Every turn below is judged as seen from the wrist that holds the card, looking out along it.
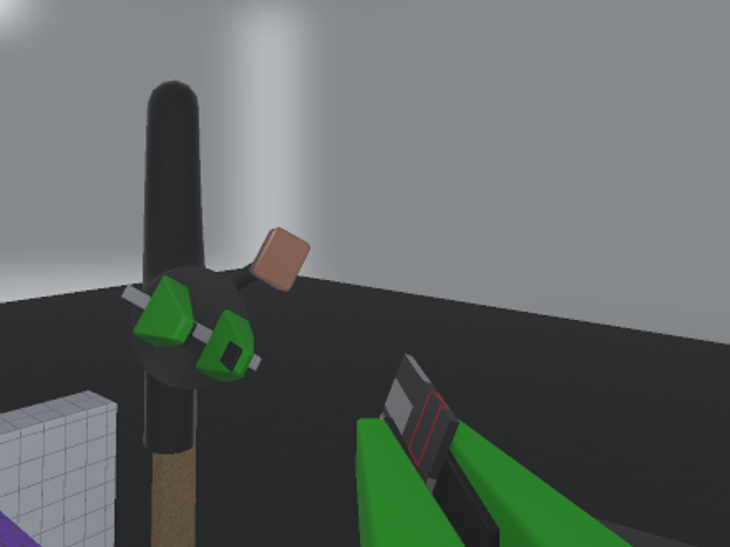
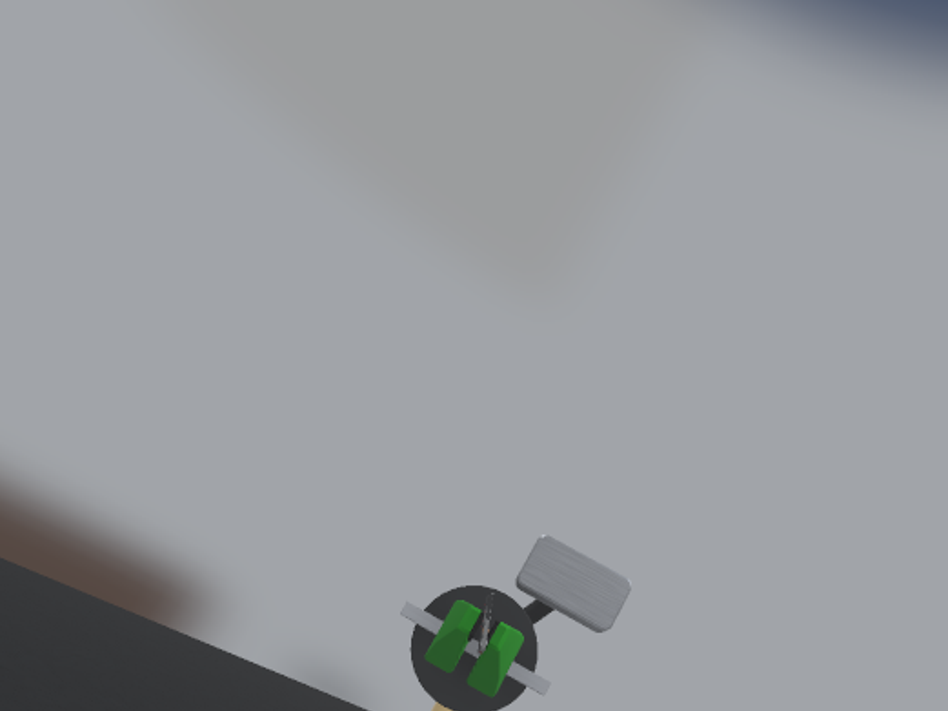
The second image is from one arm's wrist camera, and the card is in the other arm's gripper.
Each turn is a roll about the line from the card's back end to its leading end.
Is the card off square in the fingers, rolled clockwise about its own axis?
Yes
